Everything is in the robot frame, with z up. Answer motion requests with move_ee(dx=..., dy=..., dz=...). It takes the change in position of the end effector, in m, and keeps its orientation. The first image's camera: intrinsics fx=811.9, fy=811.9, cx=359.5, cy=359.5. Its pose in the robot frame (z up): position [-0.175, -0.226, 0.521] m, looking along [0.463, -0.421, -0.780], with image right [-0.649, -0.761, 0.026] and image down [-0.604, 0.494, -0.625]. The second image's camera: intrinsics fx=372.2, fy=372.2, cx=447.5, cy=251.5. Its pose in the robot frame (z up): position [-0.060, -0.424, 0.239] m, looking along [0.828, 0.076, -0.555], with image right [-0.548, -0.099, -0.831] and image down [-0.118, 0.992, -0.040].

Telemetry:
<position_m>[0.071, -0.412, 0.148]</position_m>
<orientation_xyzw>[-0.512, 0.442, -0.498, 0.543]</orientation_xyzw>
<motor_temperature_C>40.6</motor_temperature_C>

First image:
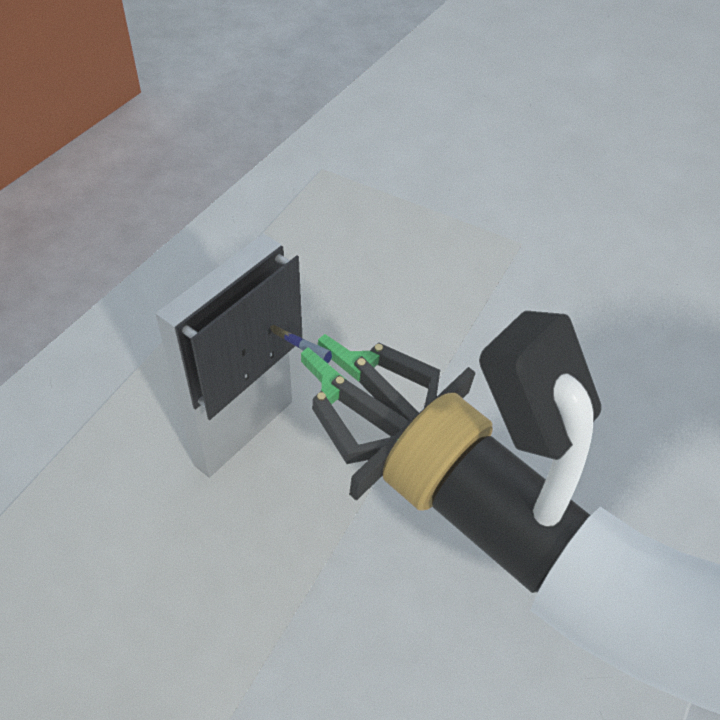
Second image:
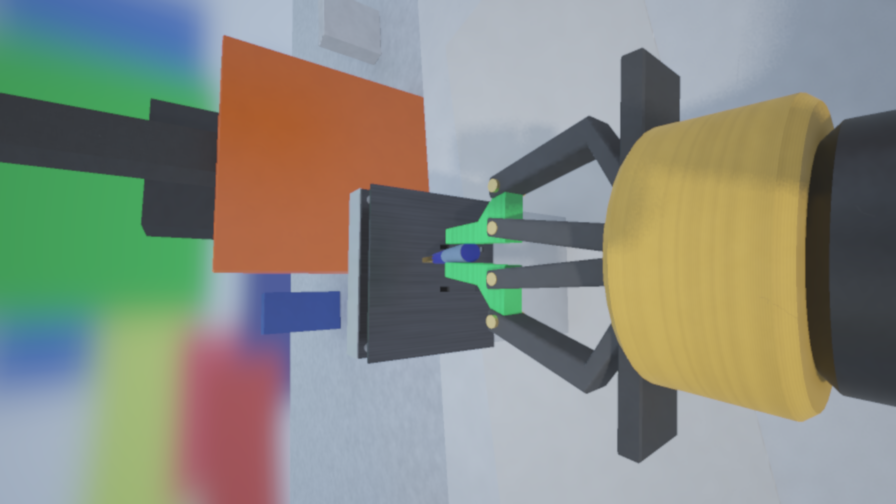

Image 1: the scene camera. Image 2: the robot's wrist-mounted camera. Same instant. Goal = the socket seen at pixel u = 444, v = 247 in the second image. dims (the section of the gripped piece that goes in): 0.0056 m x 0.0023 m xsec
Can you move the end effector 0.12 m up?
move_ee(dx=0.000, dy=0.000, dz=0.120)
